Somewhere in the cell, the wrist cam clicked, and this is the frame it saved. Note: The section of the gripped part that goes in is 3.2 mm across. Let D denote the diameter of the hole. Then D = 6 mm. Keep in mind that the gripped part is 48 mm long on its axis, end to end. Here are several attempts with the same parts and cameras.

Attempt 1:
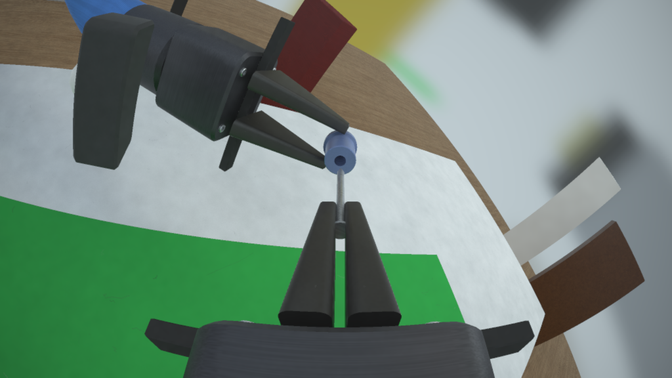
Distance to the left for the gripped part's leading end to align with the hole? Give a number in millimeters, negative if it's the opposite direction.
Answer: 0.2
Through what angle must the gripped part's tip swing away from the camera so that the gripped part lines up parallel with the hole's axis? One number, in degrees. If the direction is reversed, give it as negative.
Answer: 0
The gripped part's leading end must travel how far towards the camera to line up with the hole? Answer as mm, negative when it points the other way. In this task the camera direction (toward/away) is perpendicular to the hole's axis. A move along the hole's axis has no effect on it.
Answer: -0.9
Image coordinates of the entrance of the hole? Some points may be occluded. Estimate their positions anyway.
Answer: (340, 160)
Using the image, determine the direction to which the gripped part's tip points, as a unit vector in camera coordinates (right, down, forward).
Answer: [0.02, -0.49, 0.87]

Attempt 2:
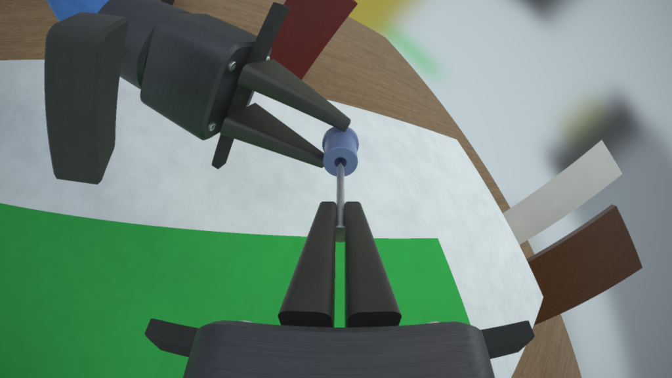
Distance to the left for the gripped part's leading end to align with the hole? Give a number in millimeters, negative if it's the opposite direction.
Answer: 0.0
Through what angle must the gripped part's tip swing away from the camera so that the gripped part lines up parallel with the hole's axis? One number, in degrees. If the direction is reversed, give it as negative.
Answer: 0
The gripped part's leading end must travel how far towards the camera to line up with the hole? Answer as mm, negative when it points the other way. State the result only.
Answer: 0.0
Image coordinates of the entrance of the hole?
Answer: (340, 162)
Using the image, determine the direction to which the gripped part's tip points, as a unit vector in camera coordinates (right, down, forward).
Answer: [0.01, -0.57, 0.82]

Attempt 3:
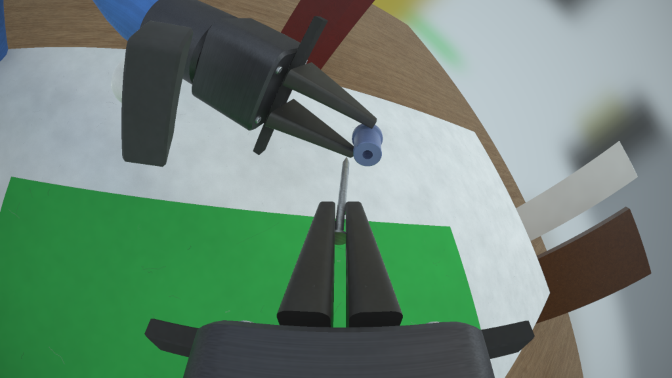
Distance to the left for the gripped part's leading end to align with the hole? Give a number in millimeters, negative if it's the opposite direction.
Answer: -10.6
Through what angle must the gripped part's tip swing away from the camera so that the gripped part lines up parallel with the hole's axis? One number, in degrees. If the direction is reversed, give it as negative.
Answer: 3
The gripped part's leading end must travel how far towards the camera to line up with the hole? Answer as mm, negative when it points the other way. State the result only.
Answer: -14.0
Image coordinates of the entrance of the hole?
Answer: (367, 154)
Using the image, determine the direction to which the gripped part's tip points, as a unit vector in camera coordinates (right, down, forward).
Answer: [0.09, -0.65, 0.75]

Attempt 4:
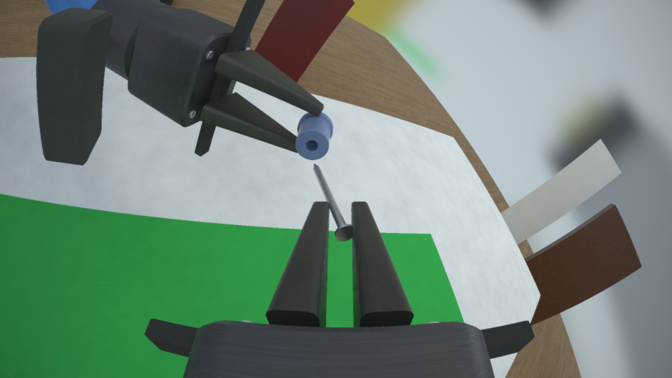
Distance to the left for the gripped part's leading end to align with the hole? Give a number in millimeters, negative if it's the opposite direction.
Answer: 2.7
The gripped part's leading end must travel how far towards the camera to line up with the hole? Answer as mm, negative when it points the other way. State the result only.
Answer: 5.3
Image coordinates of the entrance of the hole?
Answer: (311, 145)
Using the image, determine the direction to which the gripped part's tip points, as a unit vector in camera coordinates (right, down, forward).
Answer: [-0.28, -0.56, 0.78]

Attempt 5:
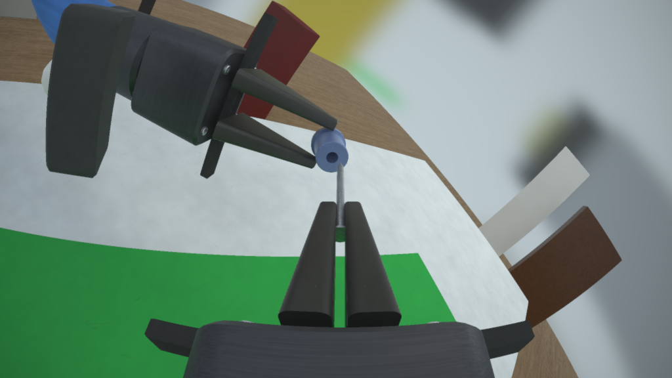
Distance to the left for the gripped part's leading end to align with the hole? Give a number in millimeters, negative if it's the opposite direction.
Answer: 3.0
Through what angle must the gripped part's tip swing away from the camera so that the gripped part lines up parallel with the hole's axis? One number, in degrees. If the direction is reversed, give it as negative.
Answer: 5
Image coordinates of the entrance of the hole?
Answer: (332, 157)
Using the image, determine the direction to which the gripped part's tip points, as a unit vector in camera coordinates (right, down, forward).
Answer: [0.01, -0.57, 0.82]

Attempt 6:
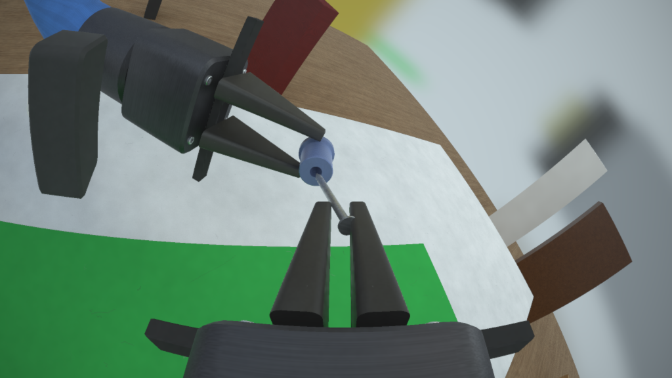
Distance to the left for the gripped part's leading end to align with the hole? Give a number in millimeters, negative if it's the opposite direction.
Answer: 0.3
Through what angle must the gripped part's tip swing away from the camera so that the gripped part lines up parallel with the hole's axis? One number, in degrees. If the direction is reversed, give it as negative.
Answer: -9
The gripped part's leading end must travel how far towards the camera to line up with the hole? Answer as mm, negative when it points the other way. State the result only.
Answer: 0.3
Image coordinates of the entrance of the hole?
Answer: (315, 172)
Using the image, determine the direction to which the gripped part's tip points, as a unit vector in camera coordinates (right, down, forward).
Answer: [-0.28, -0.41, 0.87]
